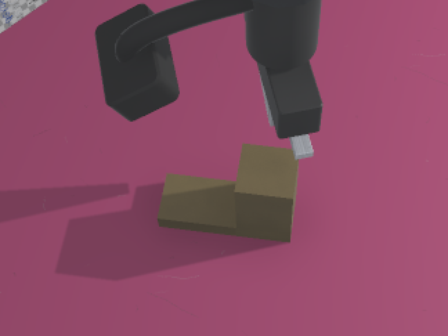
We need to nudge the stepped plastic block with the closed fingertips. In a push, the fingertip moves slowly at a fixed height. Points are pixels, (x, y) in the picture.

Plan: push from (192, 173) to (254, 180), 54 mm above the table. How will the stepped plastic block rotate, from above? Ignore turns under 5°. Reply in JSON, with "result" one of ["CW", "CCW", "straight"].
{"result": "straight"}
